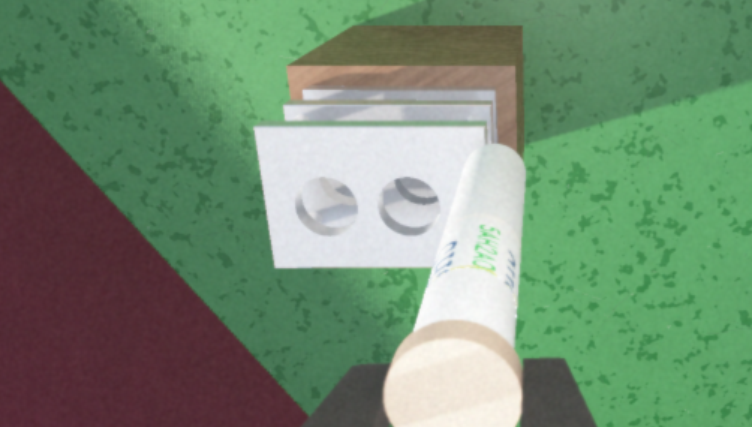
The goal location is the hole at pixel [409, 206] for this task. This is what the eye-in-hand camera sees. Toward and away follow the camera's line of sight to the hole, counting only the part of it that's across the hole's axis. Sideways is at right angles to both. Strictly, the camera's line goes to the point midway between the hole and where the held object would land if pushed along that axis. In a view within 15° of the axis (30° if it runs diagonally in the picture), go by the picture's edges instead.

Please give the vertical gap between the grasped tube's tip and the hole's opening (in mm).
9.9 mm
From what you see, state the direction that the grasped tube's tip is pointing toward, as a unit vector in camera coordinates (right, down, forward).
[-0.03, -0.41, 0.91]
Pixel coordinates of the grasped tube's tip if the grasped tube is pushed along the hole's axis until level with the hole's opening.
[497, 163]
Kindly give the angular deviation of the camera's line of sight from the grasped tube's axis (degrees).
17°
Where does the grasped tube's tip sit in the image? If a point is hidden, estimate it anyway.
[495, 172]
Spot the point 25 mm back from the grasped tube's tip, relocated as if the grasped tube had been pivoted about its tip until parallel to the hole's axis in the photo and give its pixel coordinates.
[489, 201]
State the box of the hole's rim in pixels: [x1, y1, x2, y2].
[377, 177, 440, 235]
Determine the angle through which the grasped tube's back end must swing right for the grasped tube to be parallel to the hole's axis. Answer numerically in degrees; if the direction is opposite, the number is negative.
0
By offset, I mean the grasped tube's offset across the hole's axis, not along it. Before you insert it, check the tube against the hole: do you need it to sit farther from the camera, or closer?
Farther
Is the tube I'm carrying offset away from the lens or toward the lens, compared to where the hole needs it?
It's offset toward the lens.
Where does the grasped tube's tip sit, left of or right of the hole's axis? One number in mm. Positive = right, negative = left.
20.2
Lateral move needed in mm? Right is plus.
-20.2 mm
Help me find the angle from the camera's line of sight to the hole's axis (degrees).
21°
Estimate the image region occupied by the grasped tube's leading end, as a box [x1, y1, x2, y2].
[467, 146, 522, 199]
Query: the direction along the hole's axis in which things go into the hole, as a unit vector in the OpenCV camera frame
[-0.03, -0.41, 0.91]
